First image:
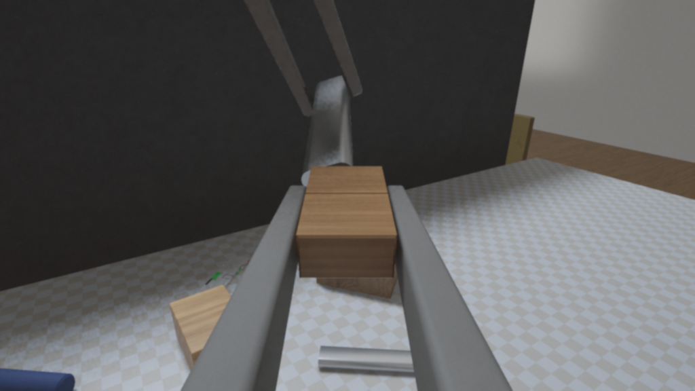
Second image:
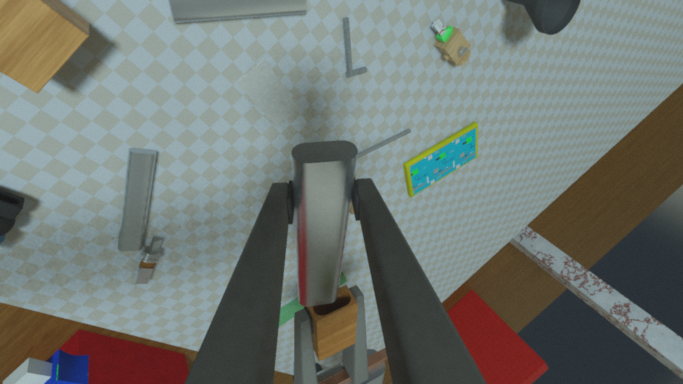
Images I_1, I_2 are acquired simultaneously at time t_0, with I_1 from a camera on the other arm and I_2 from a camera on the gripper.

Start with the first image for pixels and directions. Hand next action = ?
Swing the held piece's back end 9° to the far side, pivoting on its tip. Twist it 17° counterclockwise, as seen from its back end. Shift the held piece 8.2 mm right and 2.1 mm to the near side. Then guide it straight in.
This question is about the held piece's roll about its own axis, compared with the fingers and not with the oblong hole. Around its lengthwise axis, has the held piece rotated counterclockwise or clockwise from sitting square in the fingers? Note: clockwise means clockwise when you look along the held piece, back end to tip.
counterclockwise
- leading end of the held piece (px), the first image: (327, 176)
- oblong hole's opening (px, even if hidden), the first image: (346, 182)
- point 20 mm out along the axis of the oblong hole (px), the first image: (346, 164)
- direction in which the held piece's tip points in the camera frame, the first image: [0.01, 0.58, -0.82]
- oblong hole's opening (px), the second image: (332, 302)
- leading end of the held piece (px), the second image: (317, 296)
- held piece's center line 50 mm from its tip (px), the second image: (320, 251)
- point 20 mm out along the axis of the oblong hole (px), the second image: (331, 283)
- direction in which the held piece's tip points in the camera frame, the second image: [-0.07, 0.65, 0.76]
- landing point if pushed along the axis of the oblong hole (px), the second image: (318, 306)
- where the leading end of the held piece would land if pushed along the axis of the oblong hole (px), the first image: (326, 186)
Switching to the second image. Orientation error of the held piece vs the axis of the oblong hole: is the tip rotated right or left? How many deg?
left, 3°
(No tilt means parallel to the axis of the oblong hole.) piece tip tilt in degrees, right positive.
-3
